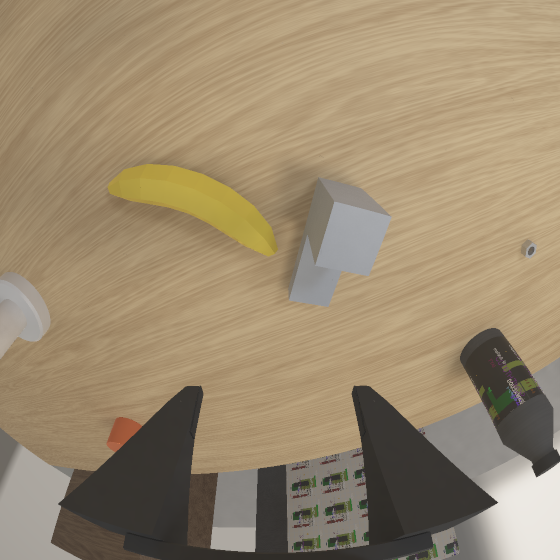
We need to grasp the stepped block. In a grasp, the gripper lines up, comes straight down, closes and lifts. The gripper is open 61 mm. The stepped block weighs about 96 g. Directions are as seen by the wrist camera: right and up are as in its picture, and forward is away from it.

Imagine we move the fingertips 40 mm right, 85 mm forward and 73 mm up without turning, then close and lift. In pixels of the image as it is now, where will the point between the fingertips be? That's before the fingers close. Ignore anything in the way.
(337, 237)

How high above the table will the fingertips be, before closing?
21 mm

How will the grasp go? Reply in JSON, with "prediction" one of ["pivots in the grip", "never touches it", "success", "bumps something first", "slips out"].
{"prediction": "success"}
